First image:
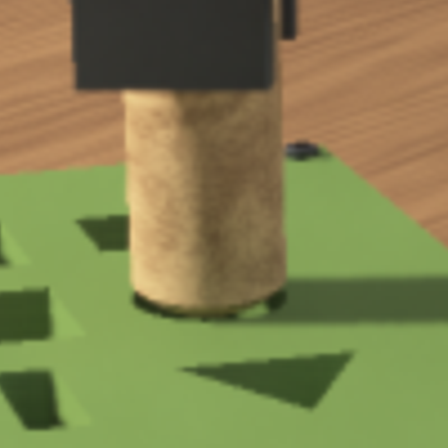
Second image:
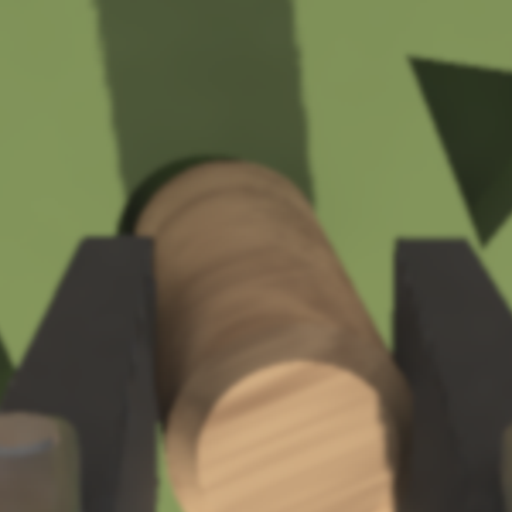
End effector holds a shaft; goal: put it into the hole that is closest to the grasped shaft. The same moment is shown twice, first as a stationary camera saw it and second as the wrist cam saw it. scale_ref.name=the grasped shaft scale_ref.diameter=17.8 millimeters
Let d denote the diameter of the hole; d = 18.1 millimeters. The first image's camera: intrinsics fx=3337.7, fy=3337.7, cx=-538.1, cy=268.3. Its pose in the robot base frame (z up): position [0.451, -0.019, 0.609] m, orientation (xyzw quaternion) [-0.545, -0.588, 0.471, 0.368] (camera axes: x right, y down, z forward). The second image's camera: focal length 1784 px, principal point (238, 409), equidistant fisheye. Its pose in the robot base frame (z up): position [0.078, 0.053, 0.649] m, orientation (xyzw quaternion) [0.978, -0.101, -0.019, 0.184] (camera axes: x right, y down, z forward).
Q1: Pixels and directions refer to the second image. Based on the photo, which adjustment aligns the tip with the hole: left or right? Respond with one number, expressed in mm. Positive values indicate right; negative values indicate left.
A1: -2
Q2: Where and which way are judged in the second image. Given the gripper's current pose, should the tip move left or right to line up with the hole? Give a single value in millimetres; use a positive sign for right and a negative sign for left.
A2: -2
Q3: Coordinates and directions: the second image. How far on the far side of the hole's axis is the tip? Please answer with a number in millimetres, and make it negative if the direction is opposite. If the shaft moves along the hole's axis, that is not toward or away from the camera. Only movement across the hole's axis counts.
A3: 0
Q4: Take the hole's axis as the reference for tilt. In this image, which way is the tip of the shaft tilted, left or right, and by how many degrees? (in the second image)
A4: Left, 6 degrees
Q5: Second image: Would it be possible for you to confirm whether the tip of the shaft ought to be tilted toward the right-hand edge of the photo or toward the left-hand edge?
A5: It ought to be tilted toward the right-hand edge.
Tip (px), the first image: (209, 292)
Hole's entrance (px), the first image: (209, 297)
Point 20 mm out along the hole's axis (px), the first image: (206, 134)
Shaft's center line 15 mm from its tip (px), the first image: (205, 174)
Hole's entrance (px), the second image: (209, 247)
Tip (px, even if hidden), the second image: (226, 247)
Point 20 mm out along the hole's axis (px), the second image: (205, 313)
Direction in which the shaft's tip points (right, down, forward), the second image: [-0.10, -0.36, 0.93]
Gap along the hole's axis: 1 mm
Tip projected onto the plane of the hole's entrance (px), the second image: (226, 244)
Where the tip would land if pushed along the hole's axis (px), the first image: (209, 302)
